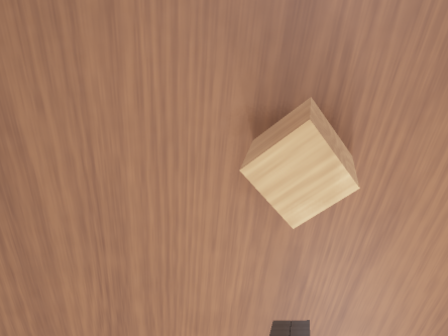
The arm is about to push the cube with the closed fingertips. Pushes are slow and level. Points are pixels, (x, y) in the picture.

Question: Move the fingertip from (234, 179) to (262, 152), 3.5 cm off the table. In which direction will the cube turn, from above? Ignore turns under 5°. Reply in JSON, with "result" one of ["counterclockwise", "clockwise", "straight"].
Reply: {"result": "clockwise"}
